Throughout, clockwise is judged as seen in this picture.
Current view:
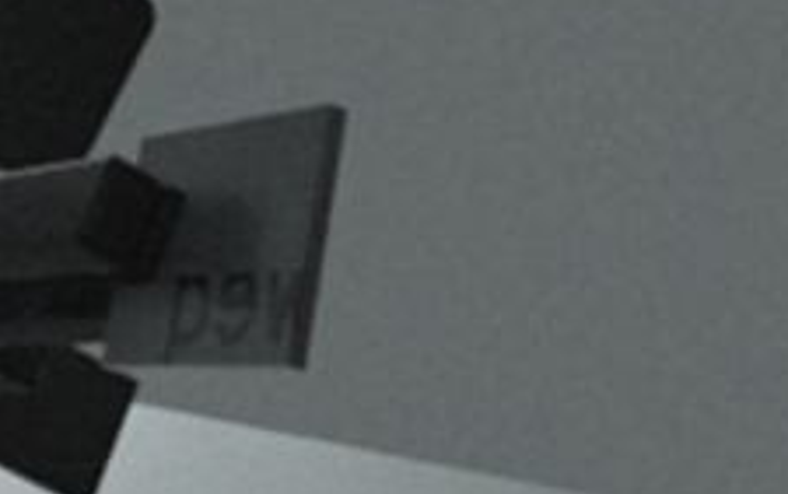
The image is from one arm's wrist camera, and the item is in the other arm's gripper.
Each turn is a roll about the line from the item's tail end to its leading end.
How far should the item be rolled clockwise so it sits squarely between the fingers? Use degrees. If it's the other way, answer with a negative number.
13
